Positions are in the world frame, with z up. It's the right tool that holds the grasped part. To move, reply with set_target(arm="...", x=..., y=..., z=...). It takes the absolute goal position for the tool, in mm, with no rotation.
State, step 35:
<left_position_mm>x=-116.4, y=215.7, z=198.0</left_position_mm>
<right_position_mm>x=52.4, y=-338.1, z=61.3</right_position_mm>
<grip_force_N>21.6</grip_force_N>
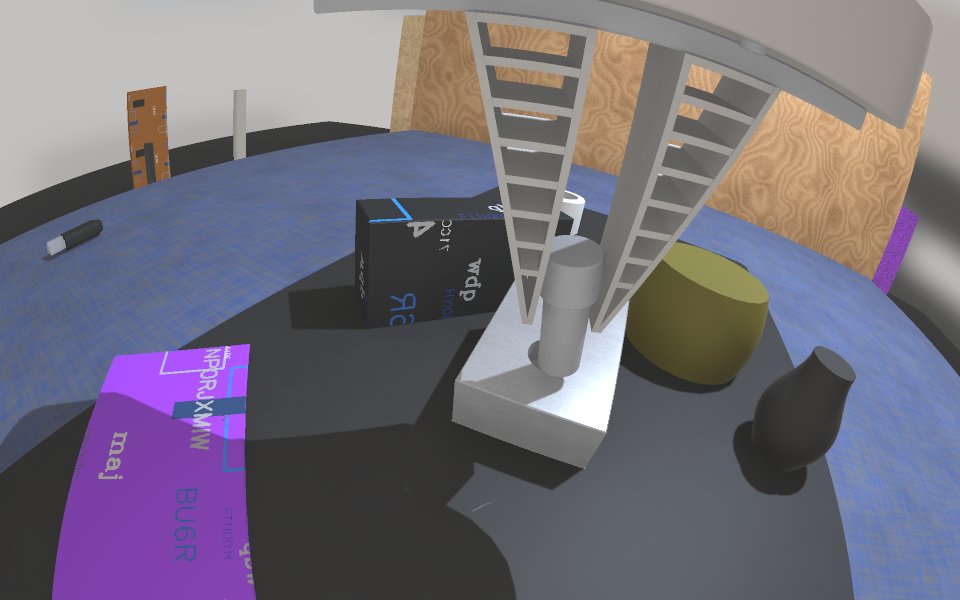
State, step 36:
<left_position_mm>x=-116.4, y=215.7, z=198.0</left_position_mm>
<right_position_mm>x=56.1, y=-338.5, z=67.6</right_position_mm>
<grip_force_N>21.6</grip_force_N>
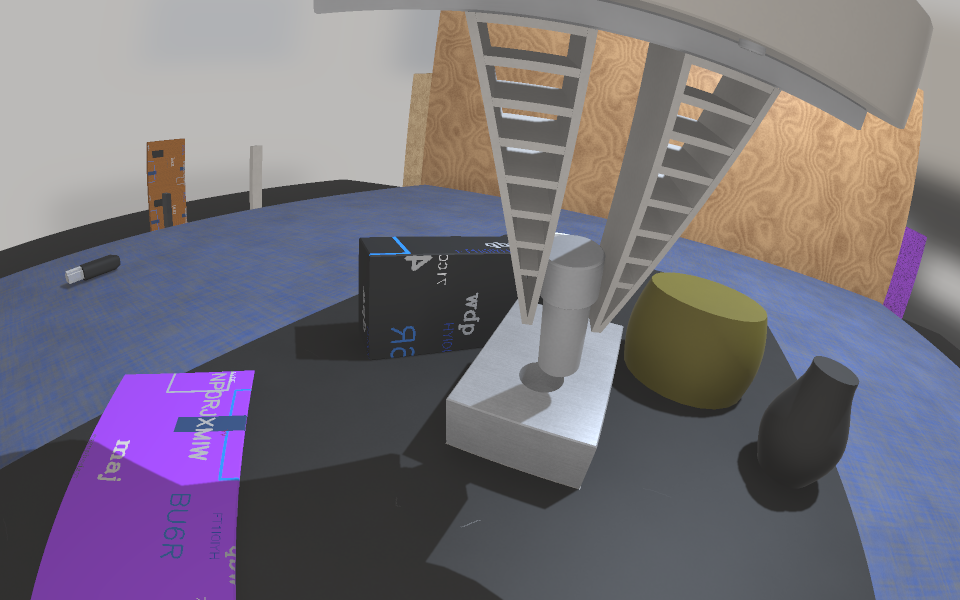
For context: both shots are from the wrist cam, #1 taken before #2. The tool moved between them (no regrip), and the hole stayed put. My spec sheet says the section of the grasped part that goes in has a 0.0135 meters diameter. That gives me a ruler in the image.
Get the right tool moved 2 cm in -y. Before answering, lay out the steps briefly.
Now at x=56.1, y=-338.5, z=67.6
Move by x=0.0, y=-20.0, z=0.0
x: 56.1 + 0.0 = 56.1
y: -338.5 - 20.0 = -358.5
z: 67.6 + 0.0 = 67.6
=> set_target(arm="right", x=56.1, y=-358.5, z=67.6)
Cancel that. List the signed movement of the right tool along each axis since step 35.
x=3.7, y=-0.4, z=6.3
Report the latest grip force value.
21.6 N
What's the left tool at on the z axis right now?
198.0 mm
